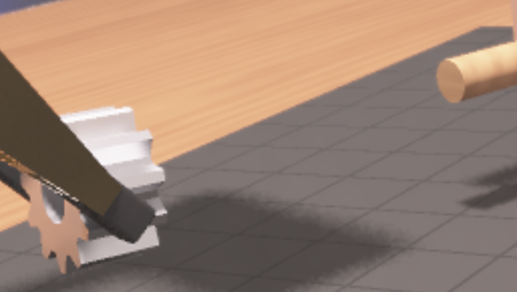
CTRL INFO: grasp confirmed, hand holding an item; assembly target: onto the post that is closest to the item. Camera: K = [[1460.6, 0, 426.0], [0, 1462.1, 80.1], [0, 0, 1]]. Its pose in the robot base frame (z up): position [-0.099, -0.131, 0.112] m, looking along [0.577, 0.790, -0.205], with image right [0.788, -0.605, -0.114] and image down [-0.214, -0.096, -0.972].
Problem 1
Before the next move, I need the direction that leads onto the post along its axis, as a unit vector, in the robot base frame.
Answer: [1.00, 0.00, 0.00]
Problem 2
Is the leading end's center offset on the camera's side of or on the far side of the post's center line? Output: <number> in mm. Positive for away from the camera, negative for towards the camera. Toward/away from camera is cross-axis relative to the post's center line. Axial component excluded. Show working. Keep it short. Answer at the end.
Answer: Leading end at (130, 180), post at (450, 81)
Gap along the axis ≈ 80.7 mm
Pushed straight on, it lands at (458, 88)
Its miss has a component of 6.3 px towards the camera
Scale that way ≈ 2.66 px/mm
Offset = 6.3 / 2.66 = 2.4 mm
Final answer: -2.4
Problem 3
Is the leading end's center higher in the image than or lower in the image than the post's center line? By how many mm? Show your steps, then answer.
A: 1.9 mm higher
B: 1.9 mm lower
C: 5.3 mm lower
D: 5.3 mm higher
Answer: Leading end at (130, 180), post at (450, 81)
Gap along the axis ≈ 80.7 mm
Pushed straight on, it lands at (458, 88)
Its miss has a component of 8.7 px down in the image
Scale that way ≈ 4.49 px/mm
Offset = 8.7 / 4.49 = 1.9 mm
Final answer: B
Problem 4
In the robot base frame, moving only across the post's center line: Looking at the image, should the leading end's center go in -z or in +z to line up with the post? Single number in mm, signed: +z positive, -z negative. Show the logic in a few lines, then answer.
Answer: Move down in the image ≈ -1.9 mm, along [0.00, -0.26, -0.97]
Move away from the camera ≈ 2.4 mm, along [0.00, 0.97, -0.26]
z: -1.9 × -0.97 + 2.4 × -0.26 = 1.2 mm
Final answer: 1.2
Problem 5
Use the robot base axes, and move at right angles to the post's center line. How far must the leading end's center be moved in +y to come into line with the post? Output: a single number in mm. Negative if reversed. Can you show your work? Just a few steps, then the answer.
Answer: Move down in the image ≈ -1.9 mm, along [0.00, -0.26, -0.97]
Move away from the camera ≈ 2.4 mm, along [0.00, 0.97, -0.26]
y: -1.9 × -0.26 + 2.4 × 0.97 = 2.8 mm
Final answer: 2.8
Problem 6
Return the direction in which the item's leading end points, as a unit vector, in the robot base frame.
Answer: [1.00, 0.02, -0.07]
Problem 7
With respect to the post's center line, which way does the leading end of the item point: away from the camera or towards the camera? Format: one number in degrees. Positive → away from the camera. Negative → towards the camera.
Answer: 2
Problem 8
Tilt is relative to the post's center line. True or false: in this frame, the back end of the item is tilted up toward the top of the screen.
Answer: True
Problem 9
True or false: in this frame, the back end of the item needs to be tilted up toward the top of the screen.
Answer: False
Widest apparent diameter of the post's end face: 44 px
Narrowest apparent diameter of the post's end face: 26 px
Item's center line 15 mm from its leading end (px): (56, 195)
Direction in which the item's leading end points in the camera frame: [0.78, -0.15, 0.60]
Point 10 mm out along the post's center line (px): (415, 91)
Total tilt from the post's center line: 4°
